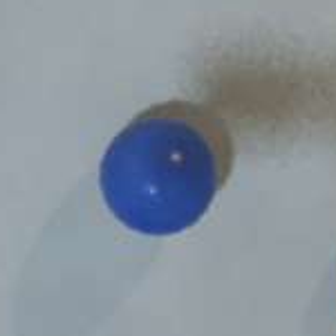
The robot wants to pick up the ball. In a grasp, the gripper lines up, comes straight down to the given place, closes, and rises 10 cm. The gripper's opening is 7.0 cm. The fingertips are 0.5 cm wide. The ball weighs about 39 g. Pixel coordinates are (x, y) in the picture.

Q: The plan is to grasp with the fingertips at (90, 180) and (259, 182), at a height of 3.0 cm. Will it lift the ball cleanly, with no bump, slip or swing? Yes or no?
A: Yes
